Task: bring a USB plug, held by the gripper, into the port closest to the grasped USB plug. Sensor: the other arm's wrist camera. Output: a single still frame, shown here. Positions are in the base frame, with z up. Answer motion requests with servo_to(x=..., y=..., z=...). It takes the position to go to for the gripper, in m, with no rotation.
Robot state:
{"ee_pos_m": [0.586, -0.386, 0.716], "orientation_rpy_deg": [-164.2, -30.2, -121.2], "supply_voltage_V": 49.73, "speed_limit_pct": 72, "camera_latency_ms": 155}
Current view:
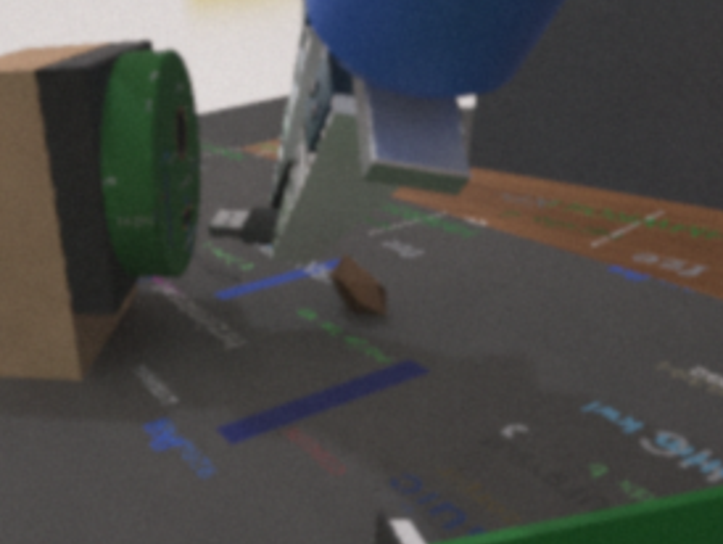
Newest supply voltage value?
49.73 V
